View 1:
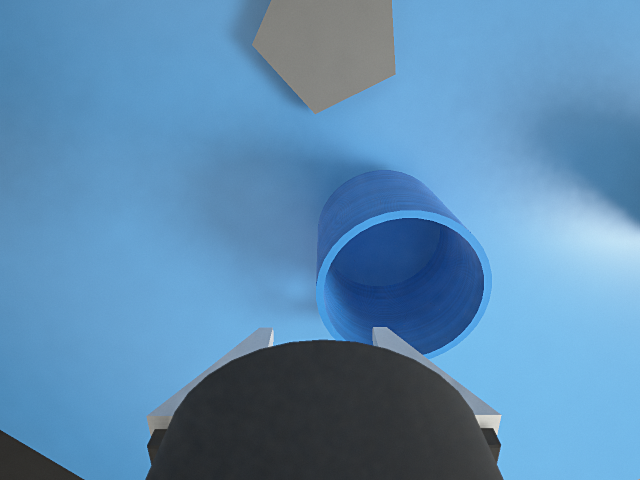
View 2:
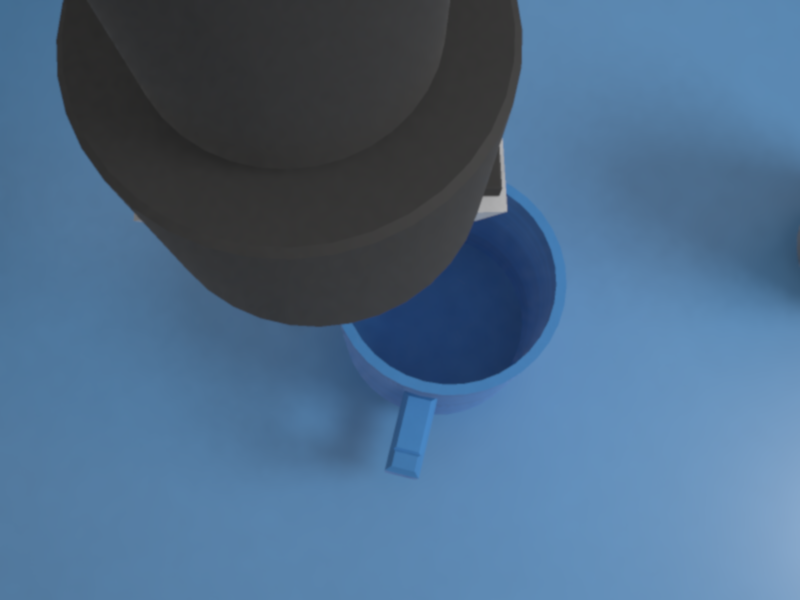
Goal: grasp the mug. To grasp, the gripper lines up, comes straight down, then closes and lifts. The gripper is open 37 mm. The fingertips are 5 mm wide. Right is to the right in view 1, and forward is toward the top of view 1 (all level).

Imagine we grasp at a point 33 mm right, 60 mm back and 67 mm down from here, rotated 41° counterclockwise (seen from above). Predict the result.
A finger hits the mug on the way in.
